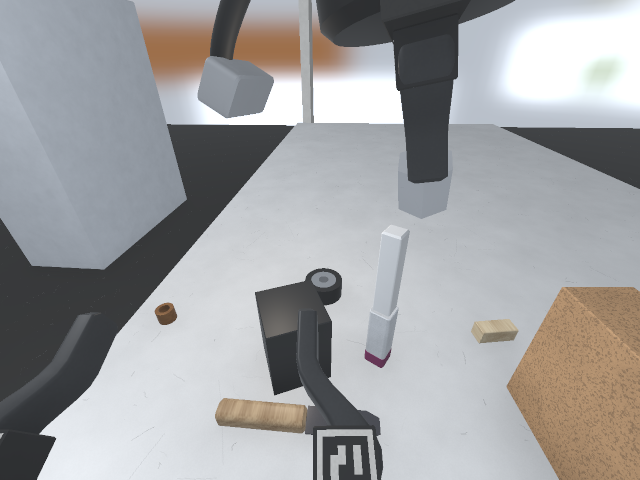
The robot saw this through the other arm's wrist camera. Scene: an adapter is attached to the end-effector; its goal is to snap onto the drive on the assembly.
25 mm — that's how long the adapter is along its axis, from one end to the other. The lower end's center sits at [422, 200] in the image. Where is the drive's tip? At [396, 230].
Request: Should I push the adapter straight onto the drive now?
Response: No. Tilt the adapter's top 5 deg right and 22 deg to the far side, pivoting on its lower end. Roll it 21 deg clockwise, as seen from its top. Move the adapter 10.9 mm left and 3.9 mm to the far side. Then guide it straight on.
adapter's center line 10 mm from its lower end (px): [423, 186]
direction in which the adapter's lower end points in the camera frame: [0.21, 0.62, 0.76]
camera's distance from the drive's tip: 17.6 cm
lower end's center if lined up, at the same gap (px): [401, 195]
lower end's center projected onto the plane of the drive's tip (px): [415, 236]
